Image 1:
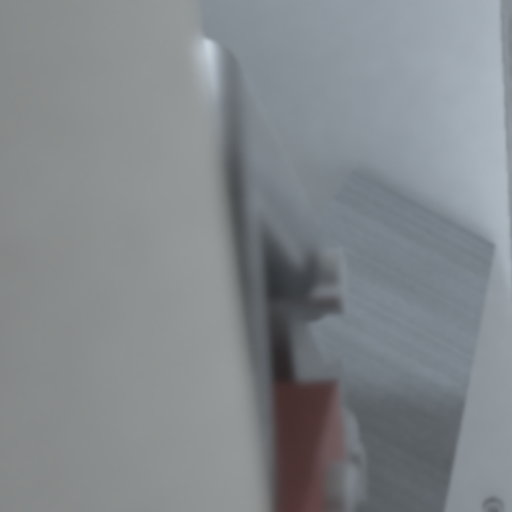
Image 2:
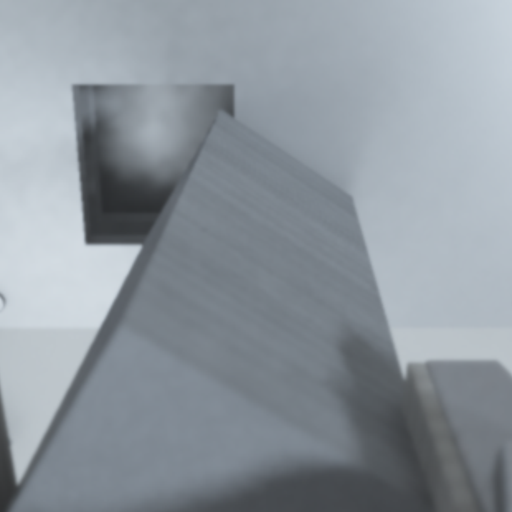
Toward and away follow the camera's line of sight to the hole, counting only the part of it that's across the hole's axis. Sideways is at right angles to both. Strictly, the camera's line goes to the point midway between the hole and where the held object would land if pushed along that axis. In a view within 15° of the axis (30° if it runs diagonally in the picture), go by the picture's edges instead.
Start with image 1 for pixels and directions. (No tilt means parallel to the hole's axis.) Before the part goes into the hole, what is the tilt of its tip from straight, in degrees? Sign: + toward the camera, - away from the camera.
+2.7°
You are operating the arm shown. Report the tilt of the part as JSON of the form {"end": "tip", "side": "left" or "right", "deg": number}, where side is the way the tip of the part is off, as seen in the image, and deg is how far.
{"end": "tip", "side": "left", "deg": 1.8}
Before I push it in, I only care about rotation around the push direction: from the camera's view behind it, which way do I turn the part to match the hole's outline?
Counterclockwise
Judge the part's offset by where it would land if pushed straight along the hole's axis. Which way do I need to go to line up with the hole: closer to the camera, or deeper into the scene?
Deeper into the scene.
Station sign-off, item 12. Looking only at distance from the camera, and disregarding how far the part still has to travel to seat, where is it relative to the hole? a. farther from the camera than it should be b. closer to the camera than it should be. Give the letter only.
b
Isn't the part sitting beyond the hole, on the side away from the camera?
No
